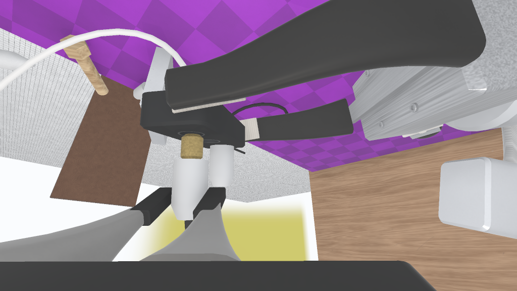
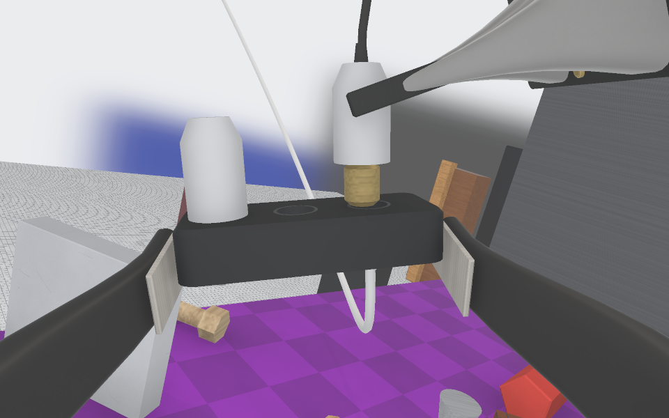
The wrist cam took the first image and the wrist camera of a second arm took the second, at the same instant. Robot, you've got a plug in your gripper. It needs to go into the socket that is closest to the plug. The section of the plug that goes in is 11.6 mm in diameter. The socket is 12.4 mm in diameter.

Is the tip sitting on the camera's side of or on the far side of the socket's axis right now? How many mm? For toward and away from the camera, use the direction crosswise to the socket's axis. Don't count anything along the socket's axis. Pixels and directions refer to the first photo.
2.1 mm to the far side
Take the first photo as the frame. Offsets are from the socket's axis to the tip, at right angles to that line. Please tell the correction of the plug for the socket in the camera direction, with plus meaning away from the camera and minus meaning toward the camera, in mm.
-2.1 mm
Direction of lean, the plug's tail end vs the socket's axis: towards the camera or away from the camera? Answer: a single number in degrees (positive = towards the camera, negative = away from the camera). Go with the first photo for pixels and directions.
1
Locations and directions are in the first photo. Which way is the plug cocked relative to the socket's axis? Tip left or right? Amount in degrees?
0°
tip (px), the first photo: (192, 135)
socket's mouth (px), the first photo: (191, 133)
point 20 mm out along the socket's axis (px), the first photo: (190, 170)
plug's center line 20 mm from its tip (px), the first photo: (191, 171)
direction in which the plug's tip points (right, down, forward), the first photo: [-0.01, -0.99, 0.17]
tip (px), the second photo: (362, 204)
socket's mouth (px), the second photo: (368, 204)
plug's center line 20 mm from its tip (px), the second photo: (361, 142)
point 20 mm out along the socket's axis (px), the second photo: (367, 143)
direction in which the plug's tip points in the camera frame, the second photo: [0.02, 0.98, 0.22]
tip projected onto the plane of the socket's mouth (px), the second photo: (362, 204)
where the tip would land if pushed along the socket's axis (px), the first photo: (192, 134)
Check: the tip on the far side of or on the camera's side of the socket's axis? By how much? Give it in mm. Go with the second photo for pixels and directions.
0.1 mm to the camera's side
